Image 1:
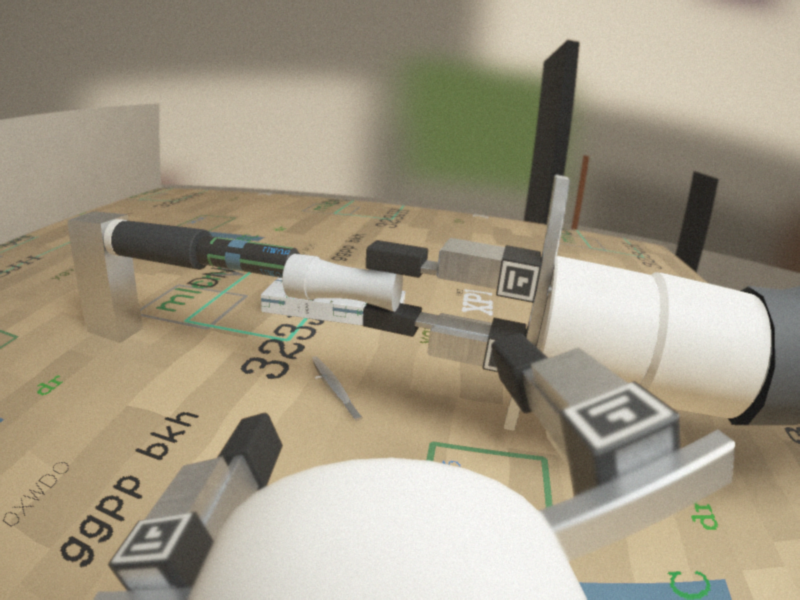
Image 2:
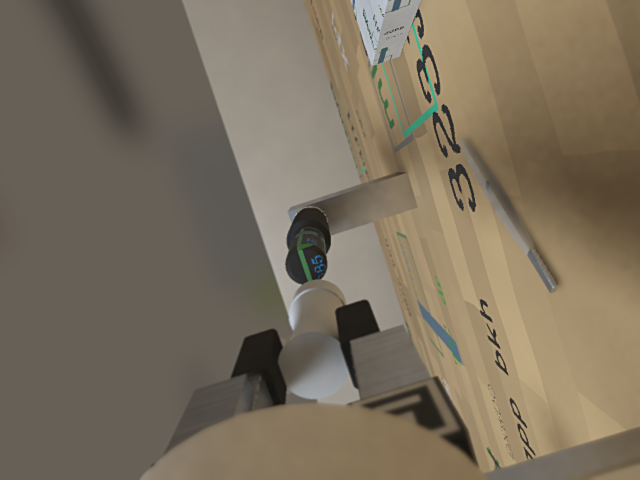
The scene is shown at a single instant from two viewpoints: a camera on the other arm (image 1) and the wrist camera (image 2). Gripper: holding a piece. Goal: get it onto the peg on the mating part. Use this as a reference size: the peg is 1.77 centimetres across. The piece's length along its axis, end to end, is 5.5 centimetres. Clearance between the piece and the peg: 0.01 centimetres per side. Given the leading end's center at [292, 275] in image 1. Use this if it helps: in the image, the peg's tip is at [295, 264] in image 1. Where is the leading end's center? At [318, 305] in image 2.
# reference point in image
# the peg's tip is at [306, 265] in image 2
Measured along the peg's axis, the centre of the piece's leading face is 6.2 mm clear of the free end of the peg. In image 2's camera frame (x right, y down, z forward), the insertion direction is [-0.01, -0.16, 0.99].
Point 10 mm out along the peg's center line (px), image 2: [305, 271]
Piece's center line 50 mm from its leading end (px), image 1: [386, 288]

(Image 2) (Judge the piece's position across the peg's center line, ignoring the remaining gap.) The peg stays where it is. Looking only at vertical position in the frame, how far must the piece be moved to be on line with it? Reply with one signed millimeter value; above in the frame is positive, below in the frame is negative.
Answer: +15.4 mm
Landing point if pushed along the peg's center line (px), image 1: [281, 274]
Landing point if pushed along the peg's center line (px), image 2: [318, 301]

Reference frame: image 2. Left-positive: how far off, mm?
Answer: -5.1 mm
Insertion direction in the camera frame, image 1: [-0.96, -0.17, 0.21]
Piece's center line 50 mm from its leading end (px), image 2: [314, 357]
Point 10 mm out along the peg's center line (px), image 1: [312, 266]

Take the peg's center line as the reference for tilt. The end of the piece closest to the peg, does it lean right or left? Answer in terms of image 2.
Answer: It leans right.

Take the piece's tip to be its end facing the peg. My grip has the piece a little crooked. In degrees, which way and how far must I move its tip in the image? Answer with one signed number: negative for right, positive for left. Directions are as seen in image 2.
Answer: 2°
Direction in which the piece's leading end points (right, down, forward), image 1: [-0.96, -0.14, 0.22]

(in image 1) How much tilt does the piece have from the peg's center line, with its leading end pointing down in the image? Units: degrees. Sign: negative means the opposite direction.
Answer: 2

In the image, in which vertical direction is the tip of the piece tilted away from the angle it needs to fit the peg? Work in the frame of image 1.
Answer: Down
